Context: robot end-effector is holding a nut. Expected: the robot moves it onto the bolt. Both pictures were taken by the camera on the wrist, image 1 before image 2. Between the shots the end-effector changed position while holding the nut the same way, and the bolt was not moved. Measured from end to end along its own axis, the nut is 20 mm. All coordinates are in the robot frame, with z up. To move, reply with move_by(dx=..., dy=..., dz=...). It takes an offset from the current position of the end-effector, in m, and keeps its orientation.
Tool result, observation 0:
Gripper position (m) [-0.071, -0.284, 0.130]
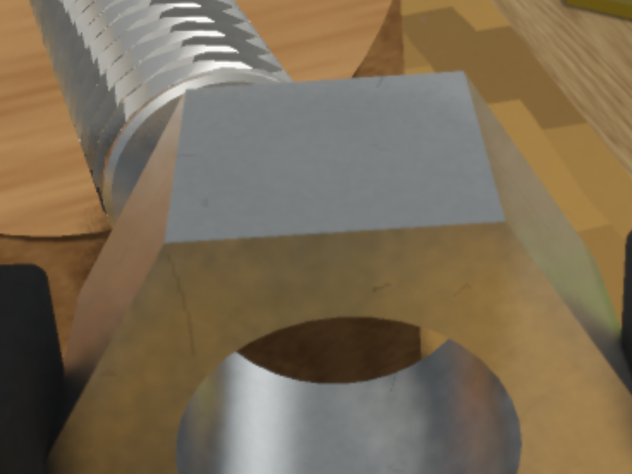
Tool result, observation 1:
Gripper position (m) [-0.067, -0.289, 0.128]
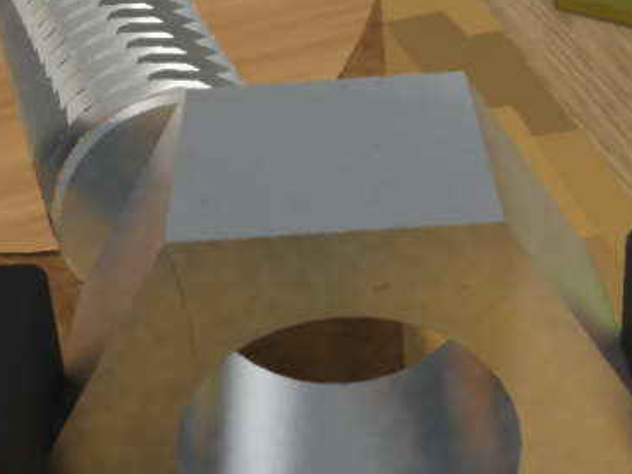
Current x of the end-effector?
-0.067 m
